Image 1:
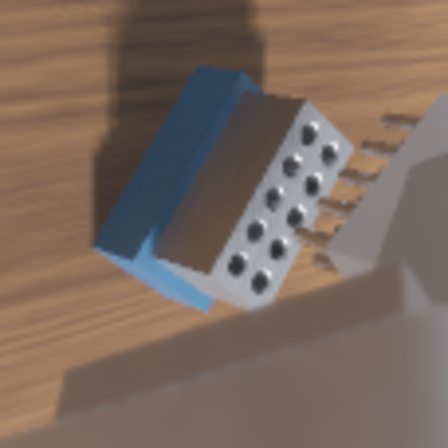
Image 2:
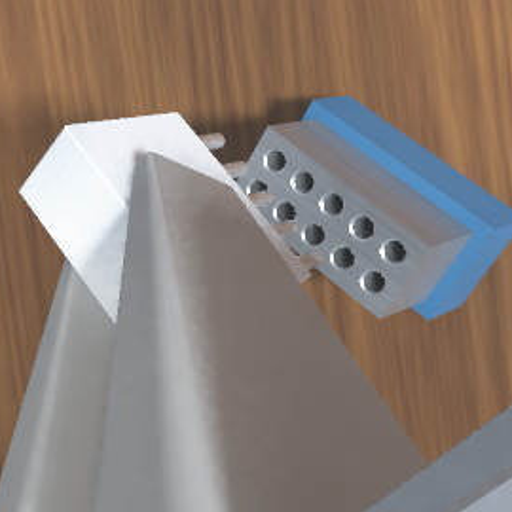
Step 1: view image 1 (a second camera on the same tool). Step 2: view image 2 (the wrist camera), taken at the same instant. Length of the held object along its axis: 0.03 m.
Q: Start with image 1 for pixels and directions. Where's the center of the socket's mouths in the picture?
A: [285, 208]

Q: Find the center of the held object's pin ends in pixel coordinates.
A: [352, 188]

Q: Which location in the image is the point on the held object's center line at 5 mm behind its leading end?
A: [381, 194]

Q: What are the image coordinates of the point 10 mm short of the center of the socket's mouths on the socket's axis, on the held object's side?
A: [337, 221]

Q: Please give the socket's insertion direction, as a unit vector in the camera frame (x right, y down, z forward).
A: [-0.69, -0.18, 0.70]

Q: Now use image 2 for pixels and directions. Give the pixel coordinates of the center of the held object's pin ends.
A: [254, 211]

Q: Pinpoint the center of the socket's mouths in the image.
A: [322, 220]

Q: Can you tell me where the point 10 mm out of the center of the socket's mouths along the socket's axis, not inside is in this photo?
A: [282, 231]

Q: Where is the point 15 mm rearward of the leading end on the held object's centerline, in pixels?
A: [184, 227]

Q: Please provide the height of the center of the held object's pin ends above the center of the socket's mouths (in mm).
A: 10.0

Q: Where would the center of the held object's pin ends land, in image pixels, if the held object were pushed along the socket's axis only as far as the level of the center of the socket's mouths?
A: [294, 201]

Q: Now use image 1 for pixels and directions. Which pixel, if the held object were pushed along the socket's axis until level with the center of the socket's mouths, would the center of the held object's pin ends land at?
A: [300, 177]

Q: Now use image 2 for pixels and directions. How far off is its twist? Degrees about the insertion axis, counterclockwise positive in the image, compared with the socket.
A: -12

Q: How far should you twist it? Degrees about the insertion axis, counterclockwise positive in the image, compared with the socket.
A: +12

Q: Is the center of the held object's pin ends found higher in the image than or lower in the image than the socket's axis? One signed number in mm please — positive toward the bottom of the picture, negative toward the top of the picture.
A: -3.4

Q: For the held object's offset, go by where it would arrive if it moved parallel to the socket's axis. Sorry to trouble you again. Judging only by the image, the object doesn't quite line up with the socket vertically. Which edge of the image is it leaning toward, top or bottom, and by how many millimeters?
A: Top, 3.4 mm

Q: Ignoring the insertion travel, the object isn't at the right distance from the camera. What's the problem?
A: It's too far from the camera.

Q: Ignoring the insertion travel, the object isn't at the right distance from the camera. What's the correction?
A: Bring it closer to the camera.

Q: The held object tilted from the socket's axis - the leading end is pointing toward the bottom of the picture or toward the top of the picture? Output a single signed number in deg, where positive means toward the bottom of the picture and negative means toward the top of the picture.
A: 0
